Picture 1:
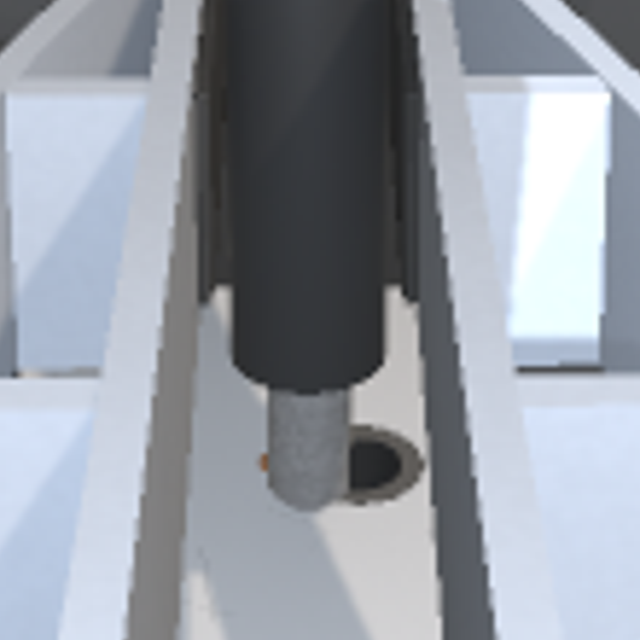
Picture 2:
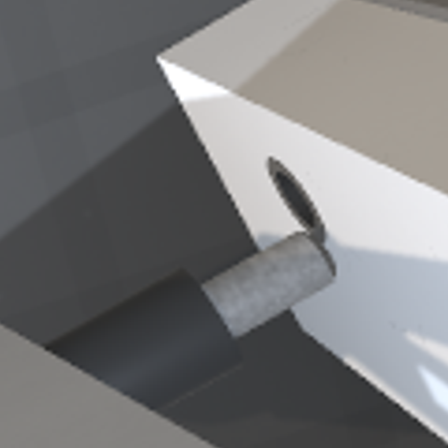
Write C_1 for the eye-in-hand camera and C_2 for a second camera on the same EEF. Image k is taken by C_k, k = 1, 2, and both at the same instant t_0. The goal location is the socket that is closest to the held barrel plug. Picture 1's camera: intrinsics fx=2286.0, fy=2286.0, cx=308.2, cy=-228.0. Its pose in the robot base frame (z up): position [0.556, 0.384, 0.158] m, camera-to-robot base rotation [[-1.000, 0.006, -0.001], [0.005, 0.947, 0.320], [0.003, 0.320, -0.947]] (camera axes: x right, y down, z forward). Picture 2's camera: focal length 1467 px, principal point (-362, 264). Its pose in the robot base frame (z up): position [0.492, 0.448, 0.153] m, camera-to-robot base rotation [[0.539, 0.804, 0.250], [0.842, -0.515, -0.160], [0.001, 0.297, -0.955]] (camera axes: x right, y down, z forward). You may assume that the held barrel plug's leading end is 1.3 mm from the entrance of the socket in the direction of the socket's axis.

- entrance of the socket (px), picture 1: (358, 464)
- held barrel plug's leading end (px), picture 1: (309, 492)
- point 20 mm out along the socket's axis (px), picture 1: (359, 207)
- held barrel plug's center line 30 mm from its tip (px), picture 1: (307, 86)
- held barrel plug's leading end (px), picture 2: (323, 252)
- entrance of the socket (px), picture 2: (296, 199)
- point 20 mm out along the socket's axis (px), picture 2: (99, 311)
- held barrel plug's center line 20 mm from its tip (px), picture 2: (120, 366)
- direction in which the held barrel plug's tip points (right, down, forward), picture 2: [0.84, -0.52, -0.16]
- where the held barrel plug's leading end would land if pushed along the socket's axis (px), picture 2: (336, 244)
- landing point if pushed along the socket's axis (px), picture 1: (309, 508)
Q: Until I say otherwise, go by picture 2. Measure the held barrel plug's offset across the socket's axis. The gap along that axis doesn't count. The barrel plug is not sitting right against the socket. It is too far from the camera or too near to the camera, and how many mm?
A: Too near to the camera, by 2.8 mm.
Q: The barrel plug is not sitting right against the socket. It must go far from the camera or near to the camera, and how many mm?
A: Far from the camera, by 2.8 mm.
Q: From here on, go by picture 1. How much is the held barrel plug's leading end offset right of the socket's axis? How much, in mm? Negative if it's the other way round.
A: -3.3
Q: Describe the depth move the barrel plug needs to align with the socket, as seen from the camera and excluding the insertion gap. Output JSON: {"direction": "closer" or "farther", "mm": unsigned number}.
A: {"direction": "farther", "mm": 4.9}
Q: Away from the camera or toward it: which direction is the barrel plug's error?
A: Toward the camera.
